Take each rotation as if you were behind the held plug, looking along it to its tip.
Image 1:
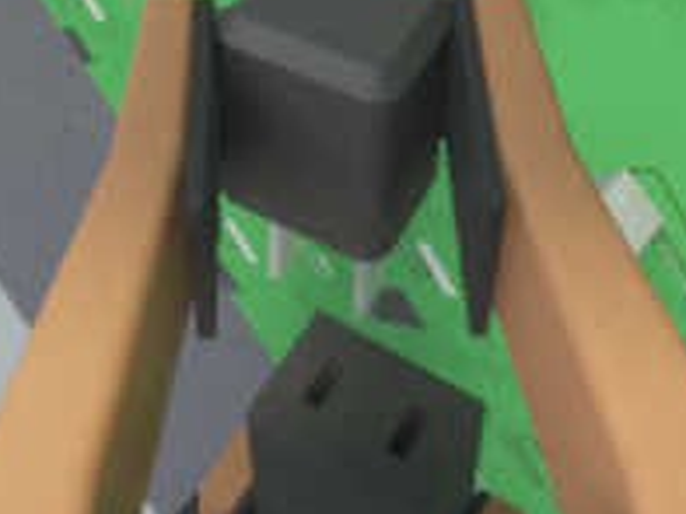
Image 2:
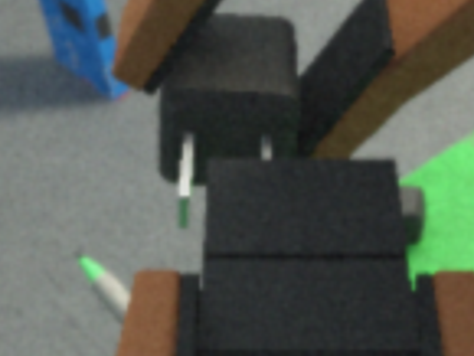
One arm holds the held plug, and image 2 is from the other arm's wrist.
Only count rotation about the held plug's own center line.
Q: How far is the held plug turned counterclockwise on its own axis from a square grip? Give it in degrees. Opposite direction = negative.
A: -29.9
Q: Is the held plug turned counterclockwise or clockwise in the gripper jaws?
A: clockwise
